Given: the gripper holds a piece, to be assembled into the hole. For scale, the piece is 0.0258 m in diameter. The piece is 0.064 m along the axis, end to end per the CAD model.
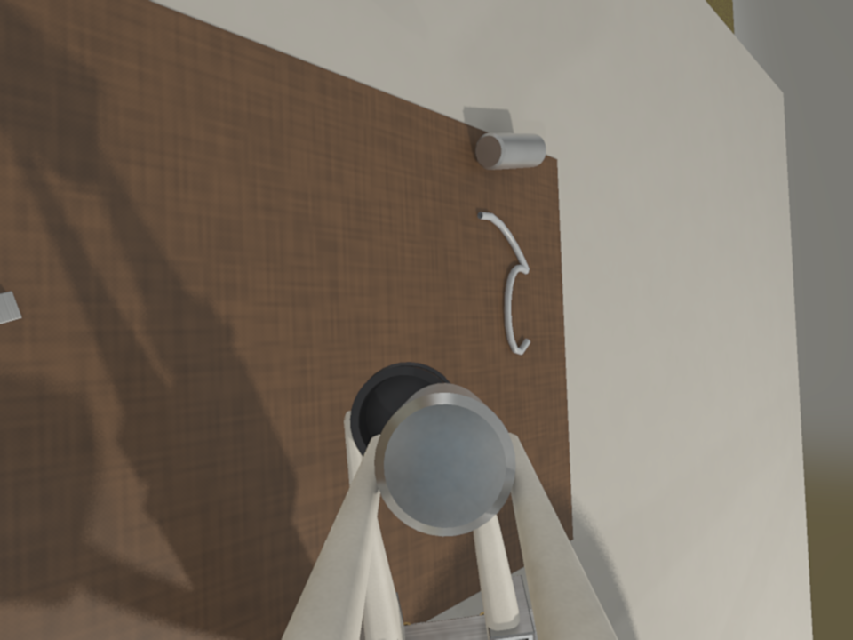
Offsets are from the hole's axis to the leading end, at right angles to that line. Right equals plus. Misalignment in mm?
12.4 mm

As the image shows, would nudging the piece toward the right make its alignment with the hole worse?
Yes

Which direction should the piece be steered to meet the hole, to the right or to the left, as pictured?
It should be steered to the left.
